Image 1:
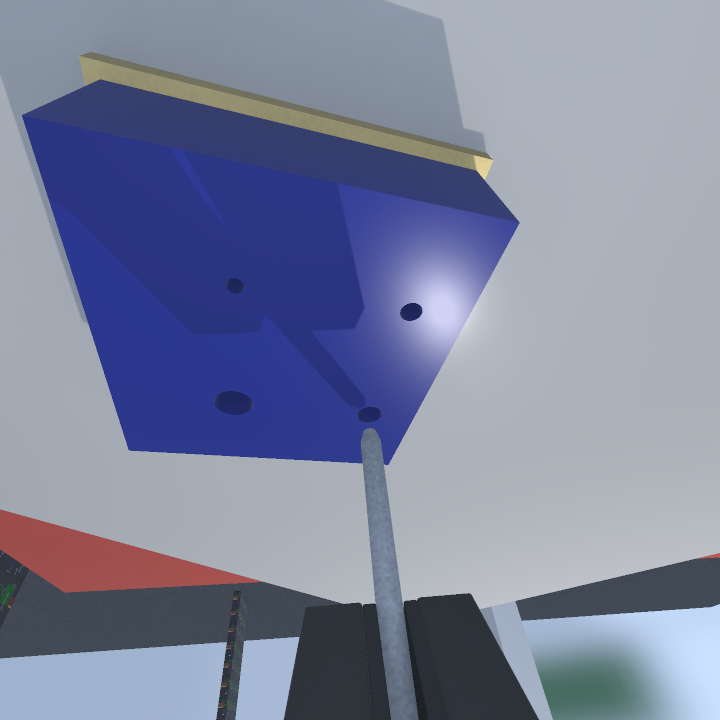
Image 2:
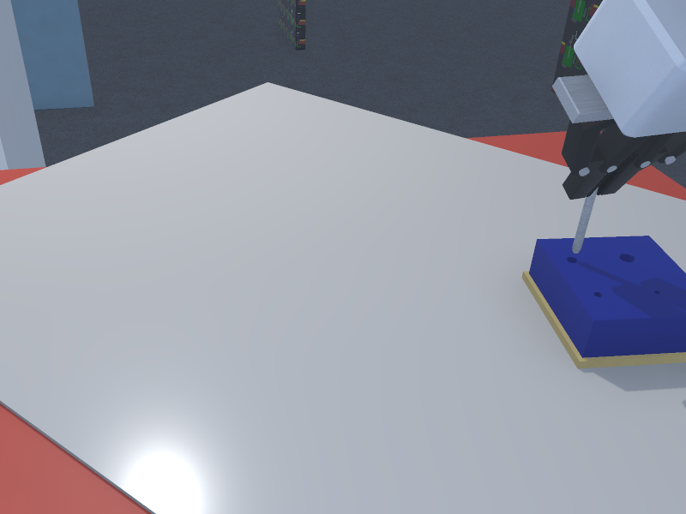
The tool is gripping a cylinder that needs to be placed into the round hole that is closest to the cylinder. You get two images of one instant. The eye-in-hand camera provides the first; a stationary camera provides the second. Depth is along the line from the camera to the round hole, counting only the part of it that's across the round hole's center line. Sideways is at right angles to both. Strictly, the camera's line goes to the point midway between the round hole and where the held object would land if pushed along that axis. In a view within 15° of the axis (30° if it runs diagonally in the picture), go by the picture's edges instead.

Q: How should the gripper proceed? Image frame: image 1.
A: It's lined up and straight, so guide it straight in.
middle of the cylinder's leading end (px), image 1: [369, 431]
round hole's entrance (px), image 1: [369, 414]
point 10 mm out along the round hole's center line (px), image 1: [373, 451]
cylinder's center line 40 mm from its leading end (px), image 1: [393, 645]
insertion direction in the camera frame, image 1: [-0.08, -0.70, 0.71]
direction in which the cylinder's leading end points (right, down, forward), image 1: [-0.08, -0.70, 0.71]
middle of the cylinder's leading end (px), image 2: [575, 252]
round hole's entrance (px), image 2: [572, 260]
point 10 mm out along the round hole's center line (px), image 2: [576, 244]
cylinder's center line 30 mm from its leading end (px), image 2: [589, 202]
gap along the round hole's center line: 5 mm
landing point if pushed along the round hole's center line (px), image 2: [573, 260]
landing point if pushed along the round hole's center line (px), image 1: [367, 414]
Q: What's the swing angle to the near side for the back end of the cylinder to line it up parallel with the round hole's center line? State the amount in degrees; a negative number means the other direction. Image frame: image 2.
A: 0
